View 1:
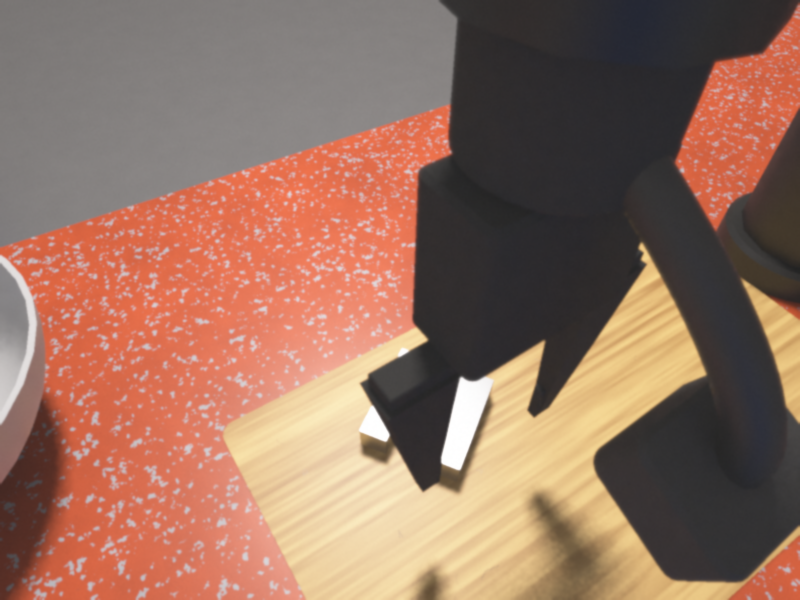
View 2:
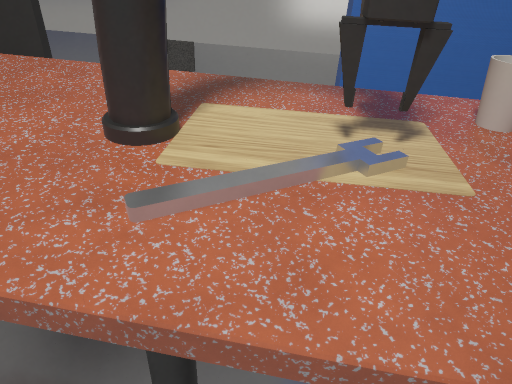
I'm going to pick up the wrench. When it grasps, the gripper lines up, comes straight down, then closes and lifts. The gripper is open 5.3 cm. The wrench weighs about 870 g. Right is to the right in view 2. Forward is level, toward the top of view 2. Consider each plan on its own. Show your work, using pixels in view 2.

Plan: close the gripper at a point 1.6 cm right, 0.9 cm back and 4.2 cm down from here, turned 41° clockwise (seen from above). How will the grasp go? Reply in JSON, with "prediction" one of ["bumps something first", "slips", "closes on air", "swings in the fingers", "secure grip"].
Open fingertips: [364, 138] and [403, 153]
Their height above the table: 0.4 cm
Way in: clear.
Between the pads: nothing. They close 0.6 cm to the side of it.
Answer: {"prediction": "closes on air"}

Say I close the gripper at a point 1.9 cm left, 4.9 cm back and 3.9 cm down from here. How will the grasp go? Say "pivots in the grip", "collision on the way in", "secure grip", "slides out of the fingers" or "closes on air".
Open fingertips: [338, 155] and [387, 159]
Their height above the table: 0.7 cm
Way in: a finger hits the wrench at [389, 155].
Answer: collision on the way in
